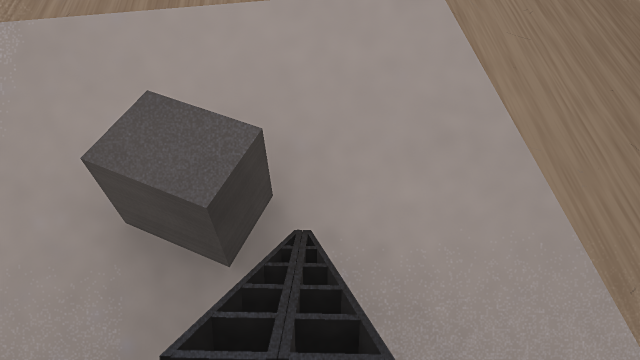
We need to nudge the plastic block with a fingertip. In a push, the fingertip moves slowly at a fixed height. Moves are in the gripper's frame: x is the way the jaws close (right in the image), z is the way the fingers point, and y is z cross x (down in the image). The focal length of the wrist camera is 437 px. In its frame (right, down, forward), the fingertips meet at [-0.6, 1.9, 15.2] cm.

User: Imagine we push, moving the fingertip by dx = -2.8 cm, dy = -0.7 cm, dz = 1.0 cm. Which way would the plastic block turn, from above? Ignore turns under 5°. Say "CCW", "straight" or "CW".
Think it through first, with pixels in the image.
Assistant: The push goes from [302, 235] to [228, 204].
In the image, it goes mostly left.
The center of mass is at [188, 179]. Projected to the push's height, it's at [193, 190].
The push's line passes through the center of mass.
Pushing left, through the center of mass, slides it with almost no turn.
Answer: straight
